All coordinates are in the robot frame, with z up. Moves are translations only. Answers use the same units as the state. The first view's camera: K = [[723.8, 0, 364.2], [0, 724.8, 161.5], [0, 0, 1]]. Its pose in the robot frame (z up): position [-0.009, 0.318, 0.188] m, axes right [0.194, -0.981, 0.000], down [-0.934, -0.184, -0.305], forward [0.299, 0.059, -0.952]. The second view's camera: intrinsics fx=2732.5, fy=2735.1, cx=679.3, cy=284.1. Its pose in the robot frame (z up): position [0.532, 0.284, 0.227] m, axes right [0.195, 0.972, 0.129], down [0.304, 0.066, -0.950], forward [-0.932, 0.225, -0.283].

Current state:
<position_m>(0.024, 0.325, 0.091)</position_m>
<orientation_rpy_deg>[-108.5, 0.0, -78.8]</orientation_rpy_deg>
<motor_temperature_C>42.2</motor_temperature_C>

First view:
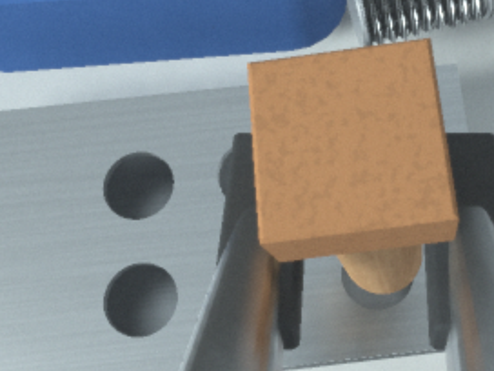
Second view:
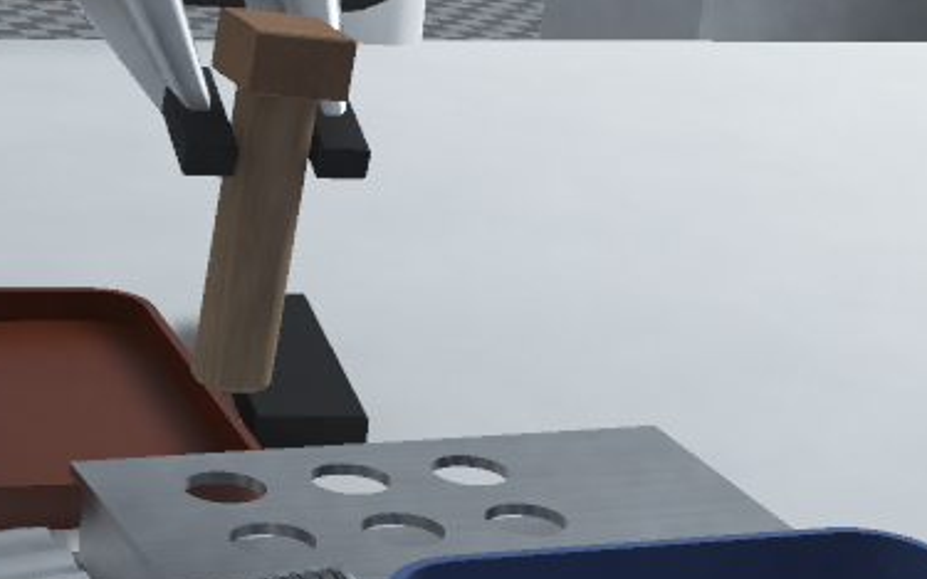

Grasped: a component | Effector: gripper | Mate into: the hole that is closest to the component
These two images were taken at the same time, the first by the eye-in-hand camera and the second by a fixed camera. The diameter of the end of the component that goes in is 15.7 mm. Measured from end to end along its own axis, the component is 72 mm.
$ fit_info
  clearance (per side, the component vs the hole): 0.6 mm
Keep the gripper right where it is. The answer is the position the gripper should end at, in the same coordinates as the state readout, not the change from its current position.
(0.024, 0.325, 0.091)
